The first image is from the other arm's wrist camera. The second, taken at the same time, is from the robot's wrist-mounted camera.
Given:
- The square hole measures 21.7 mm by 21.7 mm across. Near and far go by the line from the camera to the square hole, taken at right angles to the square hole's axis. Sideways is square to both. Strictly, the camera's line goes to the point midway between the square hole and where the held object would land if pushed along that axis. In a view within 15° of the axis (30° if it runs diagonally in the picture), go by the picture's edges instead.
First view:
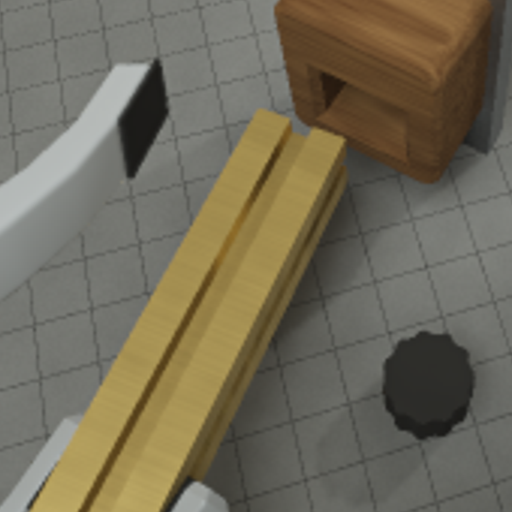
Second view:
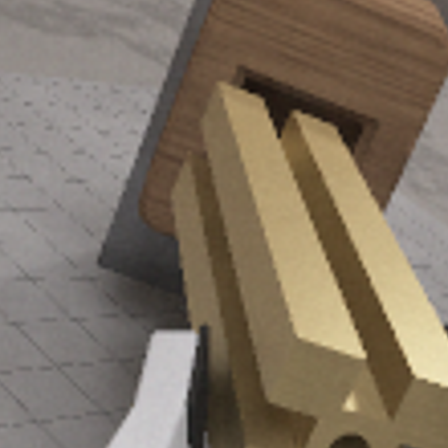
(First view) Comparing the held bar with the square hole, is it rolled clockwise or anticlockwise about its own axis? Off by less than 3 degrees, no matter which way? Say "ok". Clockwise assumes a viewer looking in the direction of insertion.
ok
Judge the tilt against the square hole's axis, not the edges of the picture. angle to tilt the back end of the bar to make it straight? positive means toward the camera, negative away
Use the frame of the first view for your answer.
-4°
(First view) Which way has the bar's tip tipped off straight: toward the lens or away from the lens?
Away from the lens, by 4°.
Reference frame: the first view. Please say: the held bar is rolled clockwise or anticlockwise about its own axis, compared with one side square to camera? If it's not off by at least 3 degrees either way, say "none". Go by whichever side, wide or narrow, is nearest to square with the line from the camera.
anticlockwise
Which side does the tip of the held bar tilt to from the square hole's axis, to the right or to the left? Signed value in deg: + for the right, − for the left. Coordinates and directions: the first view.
-6
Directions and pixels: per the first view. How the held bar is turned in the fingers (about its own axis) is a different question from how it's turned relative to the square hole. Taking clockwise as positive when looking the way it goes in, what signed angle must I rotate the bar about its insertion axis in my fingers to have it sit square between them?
-24°
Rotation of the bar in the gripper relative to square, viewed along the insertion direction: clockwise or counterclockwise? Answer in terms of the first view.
Clockwise
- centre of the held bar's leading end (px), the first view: [304, 145]
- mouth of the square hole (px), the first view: [359, 115]
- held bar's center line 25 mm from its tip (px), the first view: [252, 244]
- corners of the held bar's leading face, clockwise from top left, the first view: [258, 107], [345, 138], [347, 181], [266, 152]
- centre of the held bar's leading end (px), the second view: [252, 160]
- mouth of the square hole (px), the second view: [281, 161]
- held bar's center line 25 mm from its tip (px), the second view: [271, 216]
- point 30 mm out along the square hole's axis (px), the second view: [279, 223]
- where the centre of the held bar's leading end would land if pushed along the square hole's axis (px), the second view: [255, 136]
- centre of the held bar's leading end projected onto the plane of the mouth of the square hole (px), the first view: [336, 99]
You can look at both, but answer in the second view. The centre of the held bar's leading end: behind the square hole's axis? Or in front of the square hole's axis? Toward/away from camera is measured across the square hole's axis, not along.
in front
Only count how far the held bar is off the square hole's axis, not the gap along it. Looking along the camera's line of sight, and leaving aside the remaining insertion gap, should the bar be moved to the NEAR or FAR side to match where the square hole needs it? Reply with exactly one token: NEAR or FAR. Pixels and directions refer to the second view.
FAR
